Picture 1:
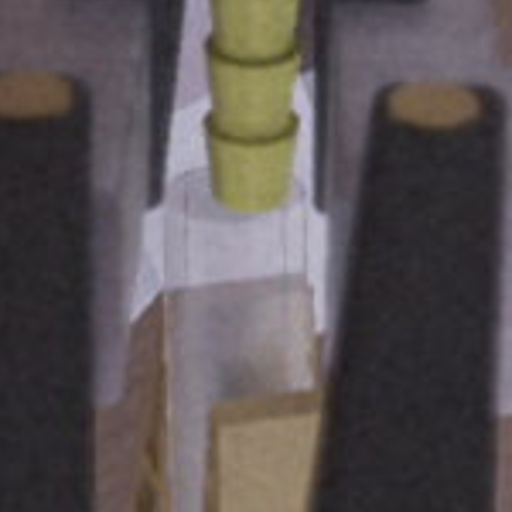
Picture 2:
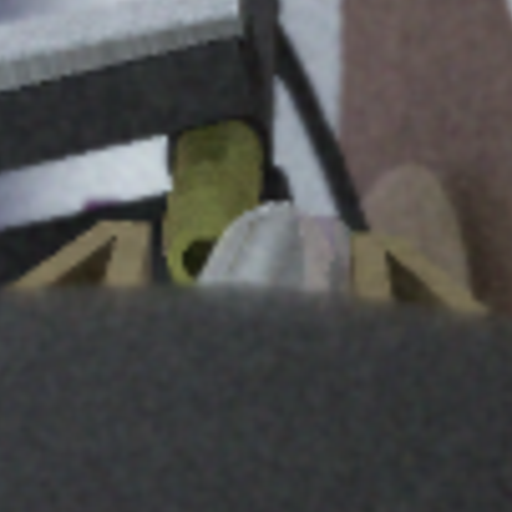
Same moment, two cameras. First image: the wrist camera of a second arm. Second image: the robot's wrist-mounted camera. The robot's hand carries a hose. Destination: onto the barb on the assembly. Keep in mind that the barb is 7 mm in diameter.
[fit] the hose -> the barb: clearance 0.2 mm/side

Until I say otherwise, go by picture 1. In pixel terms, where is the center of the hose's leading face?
[233, 189]
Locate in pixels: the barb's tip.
[249, 194]
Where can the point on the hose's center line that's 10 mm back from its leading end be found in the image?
[236, 314]
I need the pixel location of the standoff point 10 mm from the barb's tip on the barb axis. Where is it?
[247, 314]
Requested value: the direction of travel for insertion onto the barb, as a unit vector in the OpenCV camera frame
[0.03, -0.94, -0.33]
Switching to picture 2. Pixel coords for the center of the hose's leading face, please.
[289, 275]
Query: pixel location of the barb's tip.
[207, 260]
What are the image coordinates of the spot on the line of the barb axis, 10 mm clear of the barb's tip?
[201, 312]
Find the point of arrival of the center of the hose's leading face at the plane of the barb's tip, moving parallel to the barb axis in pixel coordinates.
[289, 261]
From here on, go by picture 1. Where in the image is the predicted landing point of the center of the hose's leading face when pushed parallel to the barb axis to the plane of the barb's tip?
[234, 154]
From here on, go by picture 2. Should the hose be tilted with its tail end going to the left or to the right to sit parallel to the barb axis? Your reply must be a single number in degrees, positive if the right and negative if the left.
8
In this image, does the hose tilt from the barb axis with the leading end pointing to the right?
yes
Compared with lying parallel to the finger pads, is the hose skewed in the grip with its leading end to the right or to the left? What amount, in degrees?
Hard to tell from this view: somewhere between 18° left and 11° right. I'd look again from closer, or from another side.
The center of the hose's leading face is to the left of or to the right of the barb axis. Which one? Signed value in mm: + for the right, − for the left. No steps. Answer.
6
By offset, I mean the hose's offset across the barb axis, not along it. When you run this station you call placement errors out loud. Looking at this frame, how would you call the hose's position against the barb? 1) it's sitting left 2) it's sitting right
2
